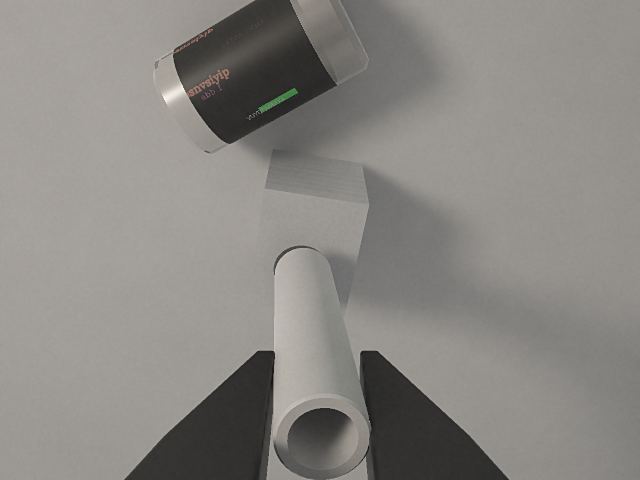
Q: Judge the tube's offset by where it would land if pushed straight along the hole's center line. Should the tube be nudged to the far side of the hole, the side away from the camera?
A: Yes

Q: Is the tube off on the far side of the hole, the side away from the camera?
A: No

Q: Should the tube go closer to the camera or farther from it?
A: Farther

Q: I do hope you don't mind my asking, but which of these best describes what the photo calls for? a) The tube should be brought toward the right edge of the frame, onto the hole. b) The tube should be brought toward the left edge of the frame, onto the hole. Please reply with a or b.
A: b

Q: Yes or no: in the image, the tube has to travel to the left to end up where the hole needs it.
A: Yes

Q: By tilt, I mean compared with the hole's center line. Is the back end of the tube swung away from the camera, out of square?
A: No

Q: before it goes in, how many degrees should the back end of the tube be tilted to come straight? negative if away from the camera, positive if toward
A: -10°

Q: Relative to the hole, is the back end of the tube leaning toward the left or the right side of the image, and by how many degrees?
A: Toward the right side, 3 degrees

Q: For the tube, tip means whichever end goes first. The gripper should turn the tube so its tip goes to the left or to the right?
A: So the tip goes to the right.

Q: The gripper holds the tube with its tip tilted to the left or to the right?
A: The tip is tilted to the left.
